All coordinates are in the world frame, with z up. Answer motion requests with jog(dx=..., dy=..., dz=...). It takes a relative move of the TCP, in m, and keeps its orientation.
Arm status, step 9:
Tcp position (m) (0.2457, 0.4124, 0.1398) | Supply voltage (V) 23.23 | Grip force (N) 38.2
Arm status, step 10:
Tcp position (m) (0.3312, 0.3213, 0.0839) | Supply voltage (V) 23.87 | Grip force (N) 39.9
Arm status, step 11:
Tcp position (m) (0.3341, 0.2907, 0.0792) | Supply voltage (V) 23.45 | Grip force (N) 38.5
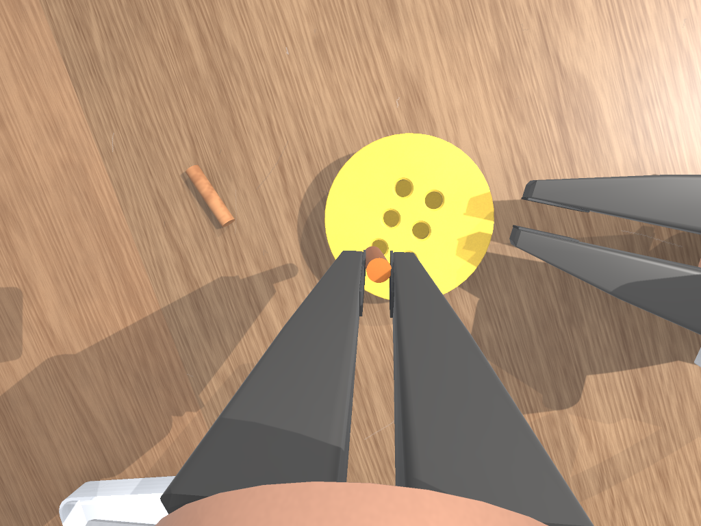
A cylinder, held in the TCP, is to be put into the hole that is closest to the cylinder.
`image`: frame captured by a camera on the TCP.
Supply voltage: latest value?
23.45 V

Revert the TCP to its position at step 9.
jog(dx=-0.0884, dy=0.1217, dz=0.0606)
